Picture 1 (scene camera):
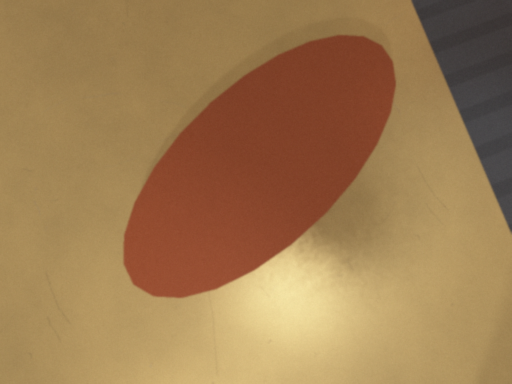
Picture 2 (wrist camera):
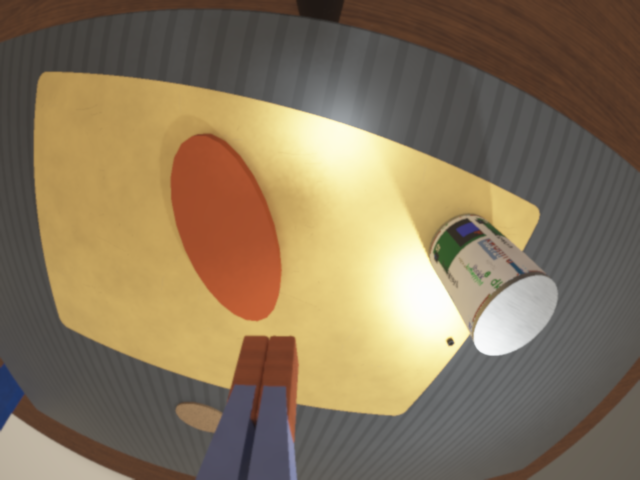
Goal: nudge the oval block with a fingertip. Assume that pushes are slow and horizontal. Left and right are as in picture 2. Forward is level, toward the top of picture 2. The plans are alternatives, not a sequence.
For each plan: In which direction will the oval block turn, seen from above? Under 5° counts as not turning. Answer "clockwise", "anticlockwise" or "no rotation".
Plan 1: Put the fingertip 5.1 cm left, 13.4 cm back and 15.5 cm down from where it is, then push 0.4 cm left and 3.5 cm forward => no rotation
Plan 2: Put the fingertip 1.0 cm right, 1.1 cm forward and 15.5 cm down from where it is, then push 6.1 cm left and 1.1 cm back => anticlockwise
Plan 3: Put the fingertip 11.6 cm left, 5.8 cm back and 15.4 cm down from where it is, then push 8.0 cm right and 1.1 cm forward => anticlockwise
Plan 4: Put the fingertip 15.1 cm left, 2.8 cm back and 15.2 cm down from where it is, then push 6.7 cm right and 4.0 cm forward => clockwise
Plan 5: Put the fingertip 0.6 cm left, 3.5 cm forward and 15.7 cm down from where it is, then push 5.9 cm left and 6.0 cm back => no rotation
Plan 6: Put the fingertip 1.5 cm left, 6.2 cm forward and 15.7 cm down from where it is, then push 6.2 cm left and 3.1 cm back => anticlockwise
